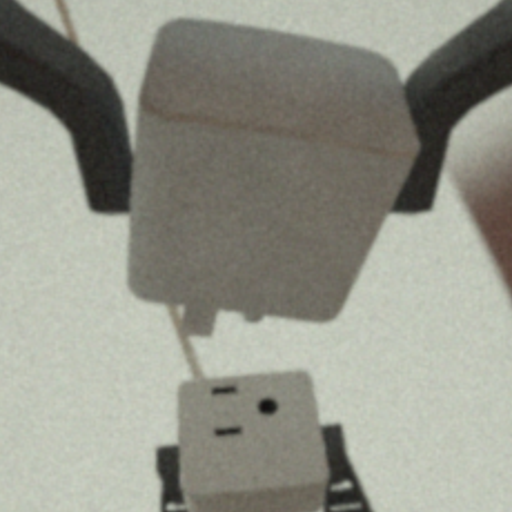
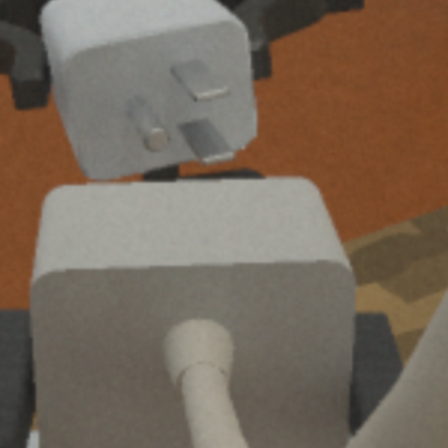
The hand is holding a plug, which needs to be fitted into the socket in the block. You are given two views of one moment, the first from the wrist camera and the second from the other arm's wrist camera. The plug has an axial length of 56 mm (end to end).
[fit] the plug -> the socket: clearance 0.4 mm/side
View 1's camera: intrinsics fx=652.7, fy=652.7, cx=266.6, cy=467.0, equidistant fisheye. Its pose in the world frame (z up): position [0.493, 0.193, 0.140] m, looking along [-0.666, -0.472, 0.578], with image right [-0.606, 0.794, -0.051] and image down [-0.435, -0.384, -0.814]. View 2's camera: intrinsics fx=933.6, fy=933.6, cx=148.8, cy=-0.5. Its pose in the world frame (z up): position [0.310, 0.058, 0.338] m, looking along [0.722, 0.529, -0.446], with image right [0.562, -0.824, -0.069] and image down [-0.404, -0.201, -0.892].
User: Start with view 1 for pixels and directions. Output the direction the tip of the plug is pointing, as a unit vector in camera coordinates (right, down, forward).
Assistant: [-0.20, 0.41, 0.89]
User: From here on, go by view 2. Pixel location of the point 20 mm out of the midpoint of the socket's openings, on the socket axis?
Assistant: [176, 182]
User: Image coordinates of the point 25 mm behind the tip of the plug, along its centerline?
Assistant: [156, 88]
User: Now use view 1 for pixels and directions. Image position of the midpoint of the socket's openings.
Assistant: [245, 408]
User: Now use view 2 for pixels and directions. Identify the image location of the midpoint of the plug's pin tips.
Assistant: [188, 134]
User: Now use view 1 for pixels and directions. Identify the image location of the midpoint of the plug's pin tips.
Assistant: [222, 312]
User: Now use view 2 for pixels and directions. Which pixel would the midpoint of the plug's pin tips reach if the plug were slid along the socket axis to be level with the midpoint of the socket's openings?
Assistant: [212, 272]
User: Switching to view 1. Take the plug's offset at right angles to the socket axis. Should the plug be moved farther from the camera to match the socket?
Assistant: Yes
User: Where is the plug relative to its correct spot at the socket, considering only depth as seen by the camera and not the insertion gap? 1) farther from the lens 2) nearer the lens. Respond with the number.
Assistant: 2
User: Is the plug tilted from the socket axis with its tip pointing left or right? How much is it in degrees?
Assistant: Left, 11°
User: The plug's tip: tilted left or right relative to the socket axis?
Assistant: Left
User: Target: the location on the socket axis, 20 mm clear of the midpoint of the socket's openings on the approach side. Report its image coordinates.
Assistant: [243, 364]
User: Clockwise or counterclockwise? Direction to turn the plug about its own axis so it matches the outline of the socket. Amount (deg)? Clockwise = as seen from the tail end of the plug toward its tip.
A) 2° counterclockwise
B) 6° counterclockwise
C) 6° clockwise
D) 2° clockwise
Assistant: B
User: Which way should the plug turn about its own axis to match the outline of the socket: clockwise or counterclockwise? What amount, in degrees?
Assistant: Counterclockwise, 6°
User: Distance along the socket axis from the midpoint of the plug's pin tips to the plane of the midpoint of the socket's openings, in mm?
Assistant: 43.6 mm
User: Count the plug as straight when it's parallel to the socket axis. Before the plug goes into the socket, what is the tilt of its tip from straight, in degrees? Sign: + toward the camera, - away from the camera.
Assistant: -2°
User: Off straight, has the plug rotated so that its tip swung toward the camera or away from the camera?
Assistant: Away from the camera
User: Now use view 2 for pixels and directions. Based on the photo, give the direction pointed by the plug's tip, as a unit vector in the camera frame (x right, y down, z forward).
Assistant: [0.23, 0.24, -0.94]
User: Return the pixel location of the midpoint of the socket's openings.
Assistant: [185, 253]
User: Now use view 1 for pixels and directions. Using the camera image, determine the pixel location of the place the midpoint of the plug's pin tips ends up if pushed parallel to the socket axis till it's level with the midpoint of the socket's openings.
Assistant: [232, 420]
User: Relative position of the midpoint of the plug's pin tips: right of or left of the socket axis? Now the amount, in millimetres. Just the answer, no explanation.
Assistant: Left, 3.6 mm
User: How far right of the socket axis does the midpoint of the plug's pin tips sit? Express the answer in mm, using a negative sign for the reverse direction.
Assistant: -3.6
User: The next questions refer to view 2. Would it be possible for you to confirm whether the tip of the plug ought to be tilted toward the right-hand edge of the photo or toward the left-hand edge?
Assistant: It ought to be tilted toward the left-hand edge.
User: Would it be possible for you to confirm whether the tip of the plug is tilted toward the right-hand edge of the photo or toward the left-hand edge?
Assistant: It is tilted toward the right-hand edge.
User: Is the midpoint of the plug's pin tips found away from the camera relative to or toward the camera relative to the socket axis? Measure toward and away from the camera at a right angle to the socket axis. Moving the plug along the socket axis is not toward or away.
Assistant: Away
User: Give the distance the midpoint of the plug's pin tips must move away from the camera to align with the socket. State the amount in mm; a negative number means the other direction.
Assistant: -3.5
